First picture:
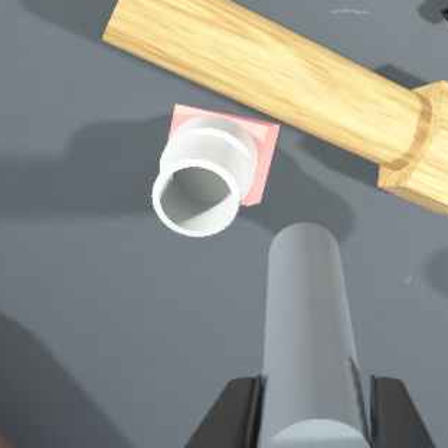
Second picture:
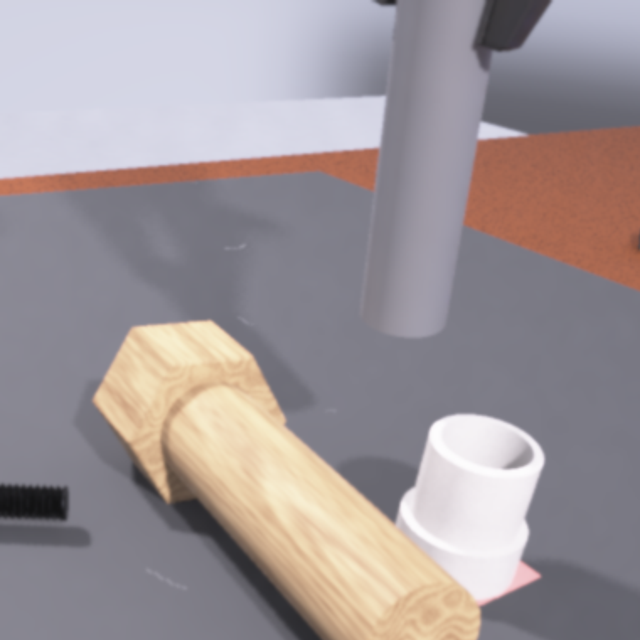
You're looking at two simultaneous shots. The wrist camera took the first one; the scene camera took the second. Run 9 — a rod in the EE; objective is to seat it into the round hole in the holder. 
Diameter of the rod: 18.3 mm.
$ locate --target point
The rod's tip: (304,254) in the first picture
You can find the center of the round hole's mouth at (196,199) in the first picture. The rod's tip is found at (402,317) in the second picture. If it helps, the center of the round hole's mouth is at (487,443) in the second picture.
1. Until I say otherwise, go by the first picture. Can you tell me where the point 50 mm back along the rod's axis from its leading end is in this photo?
(311,374)
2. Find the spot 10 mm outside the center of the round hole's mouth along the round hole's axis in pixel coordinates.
(189,217)
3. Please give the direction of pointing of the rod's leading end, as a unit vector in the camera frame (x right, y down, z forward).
[-0.11, -0.27, 0.96]
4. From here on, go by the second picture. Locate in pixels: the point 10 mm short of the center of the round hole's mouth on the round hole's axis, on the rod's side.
(500,400)
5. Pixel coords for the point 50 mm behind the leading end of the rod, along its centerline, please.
(439,64)
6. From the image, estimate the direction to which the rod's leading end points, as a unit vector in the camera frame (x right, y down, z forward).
[-0.10, 0.76, 0.64]
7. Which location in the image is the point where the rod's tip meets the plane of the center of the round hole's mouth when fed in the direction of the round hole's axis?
(389,373)
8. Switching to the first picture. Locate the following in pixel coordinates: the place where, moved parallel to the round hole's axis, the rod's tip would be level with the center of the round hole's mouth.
(305,229)
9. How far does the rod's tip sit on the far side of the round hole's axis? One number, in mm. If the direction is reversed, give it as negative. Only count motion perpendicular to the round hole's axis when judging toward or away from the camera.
3
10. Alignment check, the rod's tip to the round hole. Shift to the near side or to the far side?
near side
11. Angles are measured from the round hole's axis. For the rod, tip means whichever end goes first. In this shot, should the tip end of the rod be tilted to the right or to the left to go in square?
It should be tilted to the right.
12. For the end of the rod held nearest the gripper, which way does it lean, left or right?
right
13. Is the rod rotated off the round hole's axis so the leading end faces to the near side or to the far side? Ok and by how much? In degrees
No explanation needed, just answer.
far side, 5 deg
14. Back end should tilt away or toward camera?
away
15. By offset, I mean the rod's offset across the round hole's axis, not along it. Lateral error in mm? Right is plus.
31 mm
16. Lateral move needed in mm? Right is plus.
-31 mm
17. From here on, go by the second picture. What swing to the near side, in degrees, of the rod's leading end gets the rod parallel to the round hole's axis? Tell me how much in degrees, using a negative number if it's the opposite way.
3
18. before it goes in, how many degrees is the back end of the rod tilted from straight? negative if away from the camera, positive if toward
+3°
